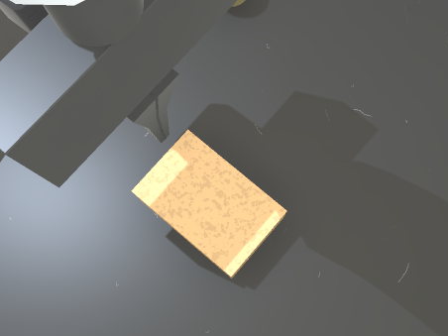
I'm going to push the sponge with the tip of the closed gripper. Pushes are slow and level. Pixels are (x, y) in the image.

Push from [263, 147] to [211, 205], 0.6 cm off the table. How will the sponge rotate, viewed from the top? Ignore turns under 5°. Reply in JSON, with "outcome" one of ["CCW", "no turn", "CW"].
{"outcome": "no turn"}
